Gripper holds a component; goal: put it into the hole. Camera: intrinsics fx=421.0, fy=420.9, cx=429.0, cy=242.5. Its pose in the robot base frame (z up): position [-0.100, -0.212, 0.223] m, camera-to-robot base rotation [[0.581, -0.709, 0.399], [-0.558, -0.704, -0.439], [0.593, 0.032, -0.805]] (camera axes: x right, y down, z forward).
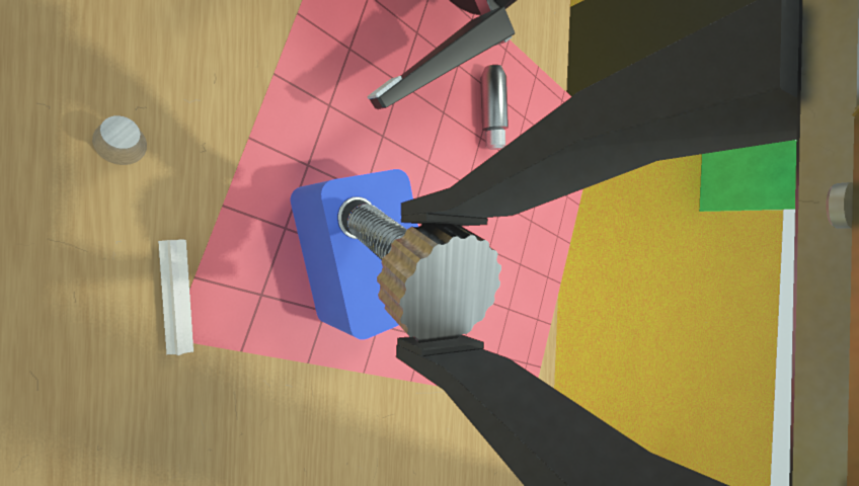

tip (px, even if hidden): (363, 220)
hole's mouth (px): (358, 217)
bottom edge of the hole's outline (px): (359, 236)
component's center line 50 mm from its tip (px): (421, 266)
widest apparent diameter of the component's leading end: 33 px
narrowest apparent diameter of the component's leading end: 28 px
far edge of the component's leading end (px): (378, 220)
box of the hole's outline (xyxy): [341, 199, 374, 236]
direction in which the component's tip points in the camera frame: [-0.52, -0.36, 0.77]
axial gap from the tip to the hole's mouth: 12.1 mm
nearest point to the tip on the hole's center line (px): (371, 217)
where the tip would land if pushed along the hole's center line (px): (351, 220)
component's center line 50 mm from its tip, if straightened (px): (431, 218)
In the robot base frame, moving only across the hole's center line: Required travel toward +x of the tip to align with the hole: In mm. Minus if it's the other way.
3.5
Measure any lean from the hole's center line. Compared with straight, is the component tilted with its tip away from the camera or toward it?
It's tilted with its tip away from the camera.
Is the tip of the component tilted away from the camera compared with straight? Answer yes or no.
yes
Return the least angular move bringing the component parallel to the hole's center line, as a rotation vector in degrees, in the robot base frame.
[-12, 15, 0]
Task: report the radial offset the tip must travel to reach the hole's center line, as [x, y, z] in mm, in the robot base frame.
[3.5, -1.6, 0.0]
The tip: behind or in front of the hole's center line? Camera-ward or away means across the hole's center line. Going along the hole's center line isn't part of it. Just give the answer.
in front
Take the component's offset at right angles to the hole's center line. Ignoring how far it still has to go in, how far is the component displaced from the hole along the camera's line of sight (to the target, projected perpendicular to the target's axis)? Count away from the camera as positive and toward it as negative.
-3.6 mm
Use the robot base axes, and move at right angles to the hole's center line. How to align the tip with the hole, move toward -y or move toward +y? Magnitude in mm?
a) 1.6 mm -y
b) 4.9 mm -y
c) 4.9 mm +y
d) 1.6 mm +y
a
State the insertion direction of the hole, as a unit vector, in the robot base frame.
[0.00, 0.00, -1.00]
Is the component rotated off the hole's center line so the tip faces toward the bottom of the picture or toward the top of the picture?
up
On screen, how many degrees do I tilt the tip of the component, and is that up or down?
19°, down
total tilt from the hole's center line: 20 degrees
